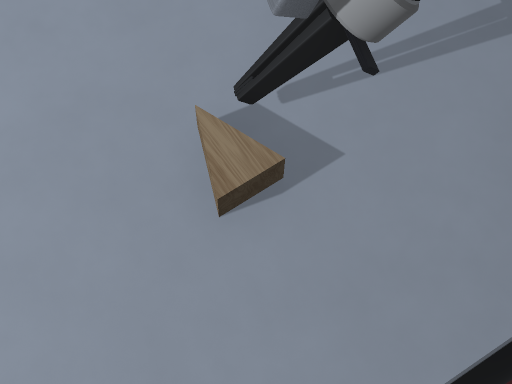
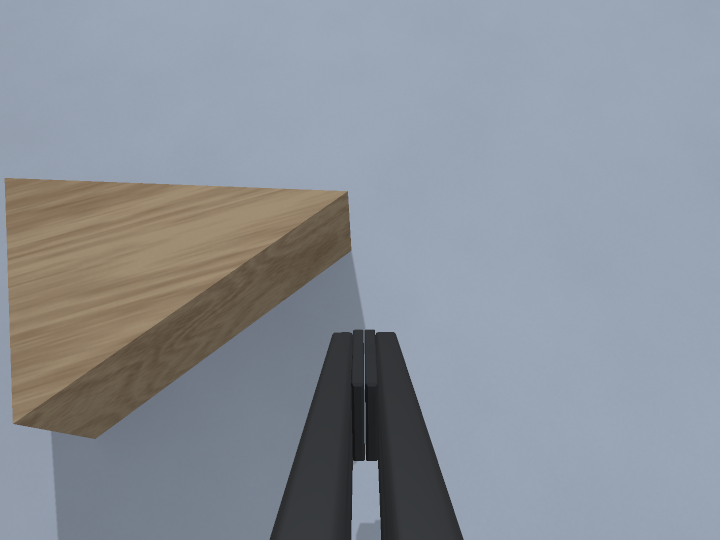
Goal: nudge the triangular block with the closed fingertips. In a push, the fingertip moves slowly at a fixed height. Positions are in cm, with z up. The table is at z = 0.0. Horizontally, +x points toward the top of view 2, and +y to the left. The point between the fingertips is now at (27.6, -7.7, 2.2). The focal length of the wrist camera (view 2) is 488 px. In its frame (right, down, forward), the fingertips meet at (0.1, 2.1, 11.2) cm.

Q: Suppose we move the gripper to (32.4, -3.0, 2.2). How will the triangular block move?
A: It slides, and turns counterclockwise by about 50° (seen from above).
